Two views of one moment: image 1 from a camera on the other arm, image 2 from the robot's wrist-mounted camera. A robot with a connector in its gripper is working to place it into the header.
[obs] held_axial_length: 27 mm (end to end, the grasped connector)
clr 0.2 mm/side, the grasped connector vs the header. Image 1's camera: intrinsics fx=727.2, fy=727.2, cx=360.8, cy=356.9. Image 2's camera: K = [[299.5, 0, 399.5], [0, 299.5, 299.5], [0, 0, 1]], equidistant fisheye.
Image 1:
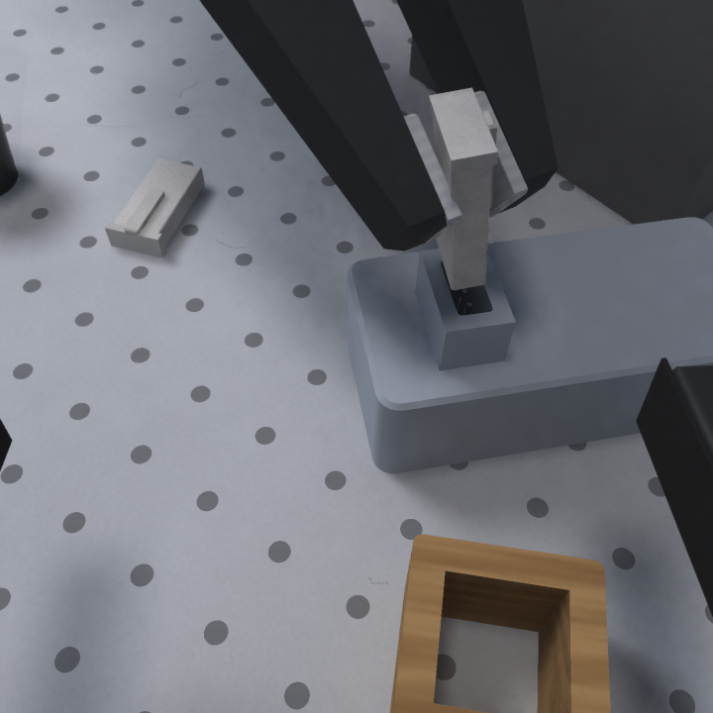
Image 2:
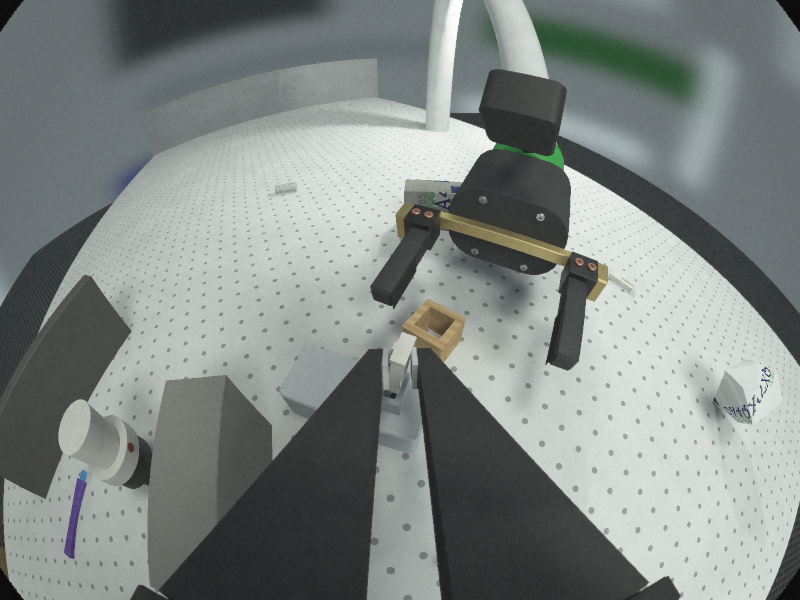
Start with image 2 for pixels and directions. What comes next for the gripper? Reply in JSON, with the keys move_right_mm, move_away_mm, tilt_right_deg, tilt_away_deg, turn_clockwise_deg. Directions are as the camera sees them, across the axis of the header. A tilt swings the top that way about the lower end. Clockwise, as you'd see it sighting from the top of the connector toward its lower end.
{"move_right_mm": -1.6, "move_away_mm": 0.7, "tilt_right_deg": -6, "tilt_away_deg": 2, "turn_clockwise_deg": -2}

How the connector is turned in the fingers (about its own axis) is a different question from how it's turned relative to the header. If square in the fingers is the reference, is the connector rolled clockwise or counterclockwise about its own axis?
clockwise
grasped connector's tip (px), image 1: (459, 260)
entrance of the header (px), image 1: (466, 285)
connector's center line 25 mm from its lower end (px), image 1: (461, 133)
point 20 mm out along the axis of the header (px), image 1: (483, 193)
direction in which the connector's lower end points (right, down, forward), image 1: [0.10, 0.56, 0.82]
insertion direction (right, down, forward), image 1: [-0.01, 0.59, 0.81]
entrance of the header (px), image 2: (393, 386)
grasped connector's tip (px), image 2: (396, 380)
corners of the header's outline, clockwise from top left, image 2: (391, 373), (403, 376), (395, 399), (382, 395)
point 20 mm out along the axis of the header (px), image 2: (391, 363)
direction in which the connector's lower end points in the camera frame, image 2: [-0.10, 0.67, 0.73]
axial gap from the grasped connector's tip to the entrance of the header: 0.0061 m
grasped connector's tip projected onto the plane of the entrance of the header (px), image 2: (396, 387)
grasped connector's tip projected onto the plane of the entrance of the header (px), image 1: (455, 286)

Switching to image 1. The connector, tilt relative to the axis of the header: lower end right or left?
right
